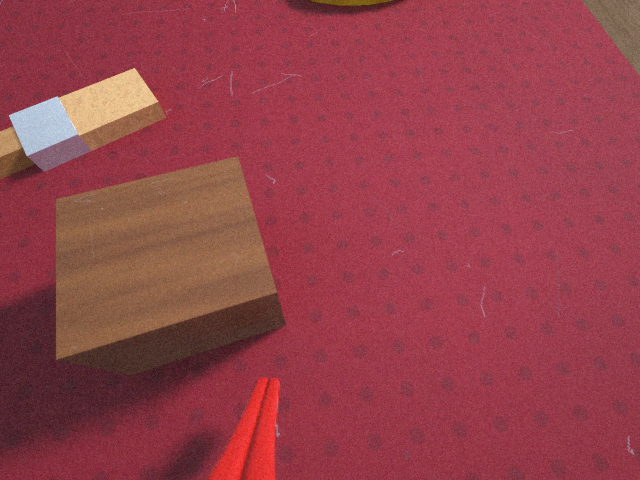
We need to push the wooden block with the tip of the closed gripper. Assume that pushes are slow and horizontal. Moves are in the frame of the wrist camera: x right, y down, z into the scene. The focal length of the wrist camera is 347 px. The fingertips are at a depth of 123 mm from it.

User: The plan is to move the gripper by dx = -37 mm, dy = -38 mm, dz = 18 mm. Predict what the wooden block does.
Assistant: It slides along with almost no turn.

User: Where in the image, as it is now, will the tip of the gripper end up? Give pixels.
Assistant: (184, 275)

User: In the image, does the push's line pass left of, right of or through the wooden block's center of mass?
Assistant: Through it
